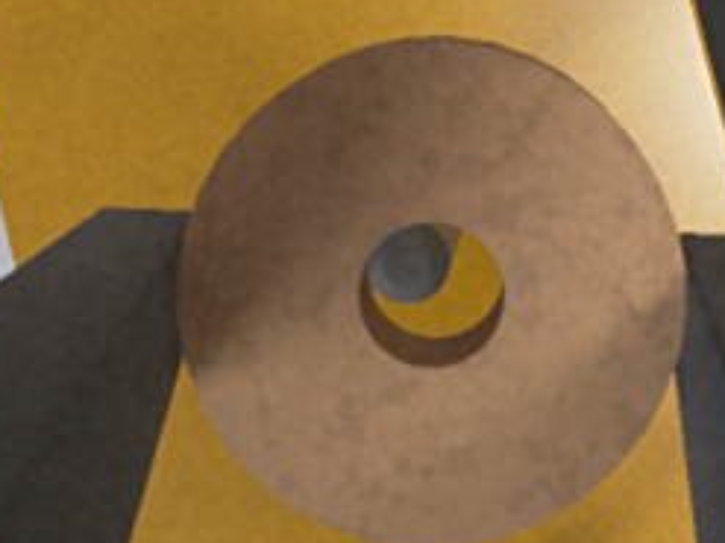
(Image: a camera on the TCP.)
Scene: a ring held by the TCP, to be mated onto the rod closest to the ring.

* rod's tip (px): [406, 263]
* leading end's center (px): [436, 269]
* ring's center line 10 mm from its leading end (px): [431, 294]
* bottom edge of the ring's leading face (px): [436, 502]
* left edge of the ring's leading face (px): [201, 270]
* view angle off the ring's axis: 9 deg
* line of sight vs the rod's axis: 6 deg
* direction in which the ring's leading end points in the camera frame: [-0.01, -0.02, 1.00]
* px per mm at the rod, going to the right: 13.4

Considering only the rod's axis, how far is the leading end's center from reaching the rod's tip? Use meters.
Unclear from nearly end-on: probably 0.0000 to 0.0130 m. A look from the side would help.
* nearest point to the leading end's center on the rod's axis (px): [400, 273]
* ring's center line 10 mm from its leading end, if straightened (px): [430, 284]
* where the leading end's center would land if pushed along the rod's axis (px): [440, 259]

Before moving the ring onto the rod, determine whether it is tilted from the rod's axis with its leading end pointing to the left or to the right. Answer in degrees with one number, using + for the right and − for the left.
-1

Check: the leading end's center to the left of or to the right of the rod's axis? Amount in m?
0.0025 m right

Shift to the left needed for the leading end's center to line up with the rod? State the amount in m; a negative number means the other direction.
0.0025

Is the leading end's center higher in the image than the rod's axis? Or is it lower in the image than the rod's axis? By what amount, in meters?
0.0003 m higher

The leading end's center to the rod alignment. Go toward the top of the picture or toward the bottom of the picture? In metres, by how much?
0.0003 m down

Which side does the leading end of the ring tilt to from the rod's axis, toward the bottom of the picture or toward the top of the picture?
up

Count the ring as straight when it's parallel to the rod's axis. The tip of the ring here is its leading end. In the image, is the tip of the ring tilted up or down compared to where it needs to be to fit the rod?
up
